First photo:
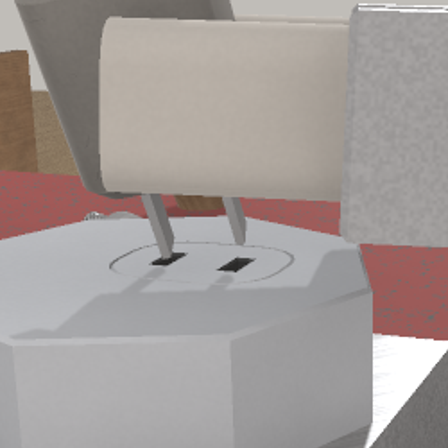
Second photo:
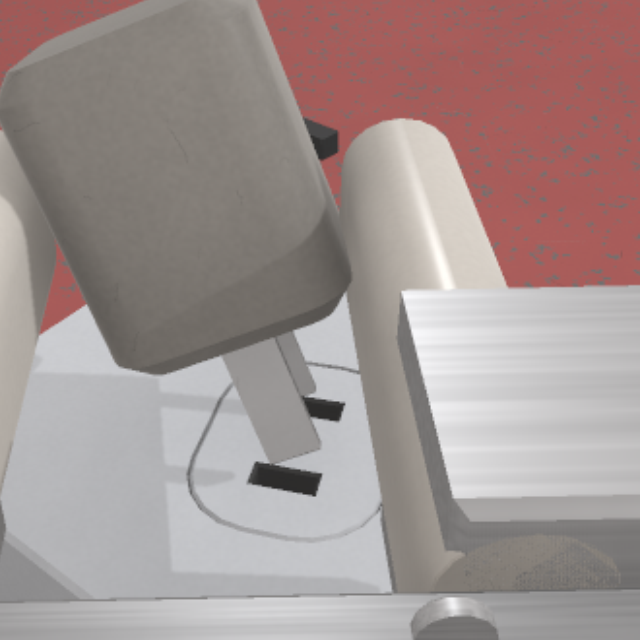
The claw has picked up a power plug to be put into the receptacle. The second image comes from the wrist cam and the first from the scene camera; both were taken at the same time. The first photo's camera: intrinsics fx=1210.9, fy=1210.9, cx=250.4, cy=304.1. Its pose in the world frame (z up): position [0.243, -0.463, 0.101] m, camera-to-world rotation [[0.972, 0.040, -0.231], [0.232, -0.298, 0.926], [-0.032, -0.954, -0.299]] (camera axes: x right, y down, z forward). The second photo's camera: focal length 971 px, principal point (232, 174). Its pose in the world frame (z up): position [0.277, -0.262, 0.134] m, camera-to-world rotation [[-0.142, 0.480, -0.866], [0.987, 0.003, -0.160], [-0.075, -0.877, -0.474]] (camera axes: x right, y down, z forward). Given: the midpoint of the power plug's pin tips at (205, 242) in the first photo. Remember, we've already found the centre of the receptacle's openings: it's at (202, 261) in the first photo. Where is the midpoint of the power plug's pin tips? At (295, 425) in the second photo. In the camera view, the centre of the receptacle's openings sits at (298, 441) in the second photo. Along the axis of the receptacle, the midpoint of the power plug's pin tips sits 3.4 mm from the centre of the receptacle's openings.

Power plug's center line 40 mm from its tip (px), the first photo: (134, 21)
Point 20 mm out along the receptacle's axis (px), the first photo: (196, 144)
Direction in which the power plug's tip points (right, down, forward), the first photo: [0.24, 0.80, 0.55]
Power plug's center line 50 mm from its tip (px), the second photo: (131, 48)
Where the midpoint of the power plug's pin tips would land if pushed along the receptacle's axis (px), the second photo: (296, 445)
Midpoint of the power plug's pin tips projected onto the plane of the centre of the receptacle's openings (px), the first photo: (206, 262)
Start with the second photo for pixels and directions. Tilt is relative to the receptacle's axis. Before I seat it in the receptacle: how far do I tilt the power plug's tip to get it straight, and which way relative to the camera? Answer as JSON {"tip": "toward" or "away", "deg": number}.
{"tip": "away", "deg": 11}
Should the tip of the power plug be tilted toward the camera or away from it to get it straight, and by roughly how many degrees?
Away from the camera, 11°
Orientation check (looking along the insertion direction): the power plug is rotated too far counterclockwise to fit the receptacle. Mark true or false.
True
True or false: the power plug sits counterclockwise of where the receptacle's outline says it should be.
True.
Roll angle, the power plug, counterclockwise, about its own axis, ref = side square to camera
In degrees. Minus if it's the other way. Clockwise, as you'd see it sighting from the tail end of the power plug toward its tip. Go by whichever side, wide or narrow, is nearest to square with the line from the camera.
-11
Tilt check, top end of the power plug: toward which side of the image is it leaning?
Left
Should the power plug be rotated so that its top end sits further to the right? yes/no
yes
